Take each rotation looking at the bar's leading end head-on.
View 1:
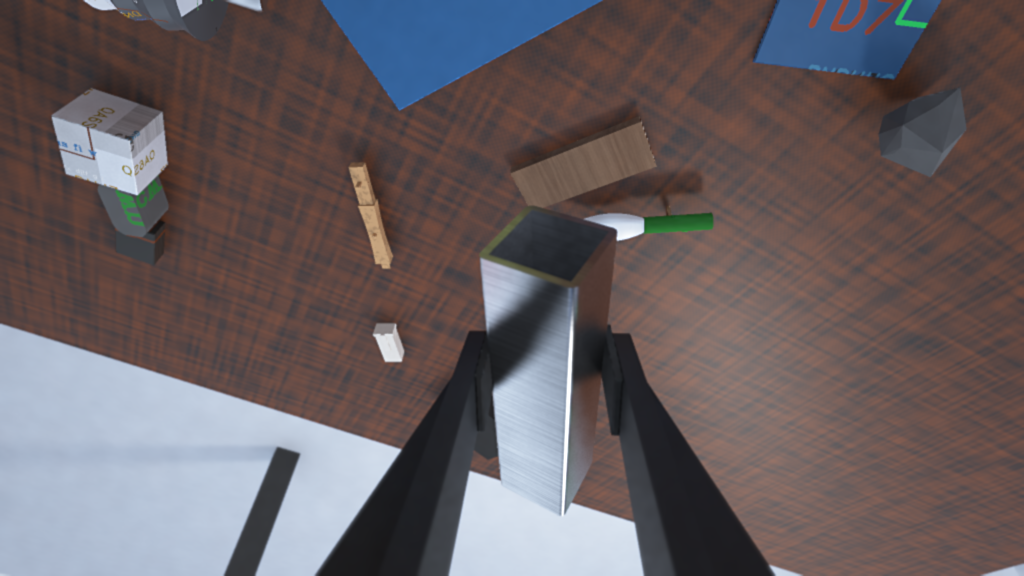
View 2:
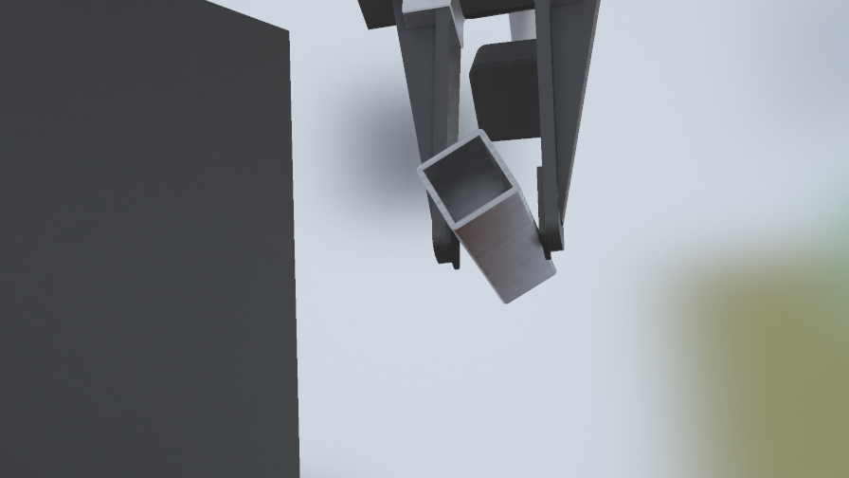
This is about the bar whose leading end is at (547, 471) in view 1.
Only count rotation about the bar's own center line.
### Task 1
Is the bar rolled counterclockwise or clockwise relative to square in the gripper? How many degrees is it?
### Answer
27 deg counterclockwise

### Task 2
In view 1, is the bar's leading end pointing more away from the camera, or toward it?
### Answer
Away
